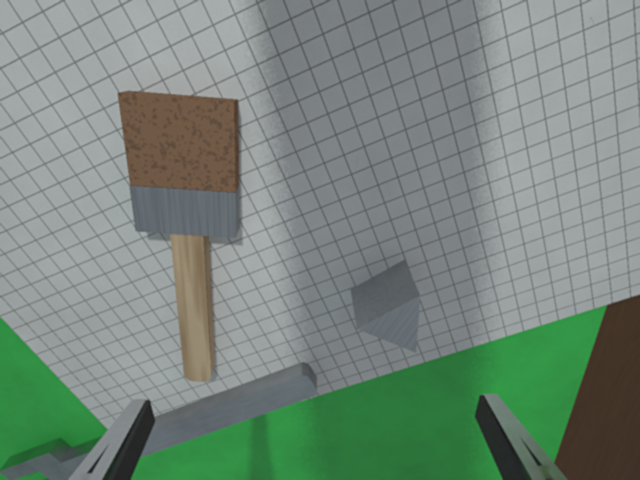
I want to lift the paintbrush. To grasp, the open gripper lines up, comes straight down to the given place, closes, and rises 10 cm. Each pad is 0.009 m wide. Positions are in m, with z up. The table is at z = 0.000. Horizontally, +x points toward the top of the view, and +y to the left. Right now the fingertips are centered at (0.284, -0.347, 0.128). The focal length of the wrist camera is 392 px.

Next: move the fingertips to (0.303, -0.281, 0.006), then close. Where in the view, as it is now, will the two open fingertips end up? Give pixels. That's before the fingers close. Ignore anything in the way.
(107, 200) and (279, 199)

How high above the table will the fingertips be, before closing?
0.006 m

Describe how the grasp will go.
It's held firmly, and lifts cleanly.
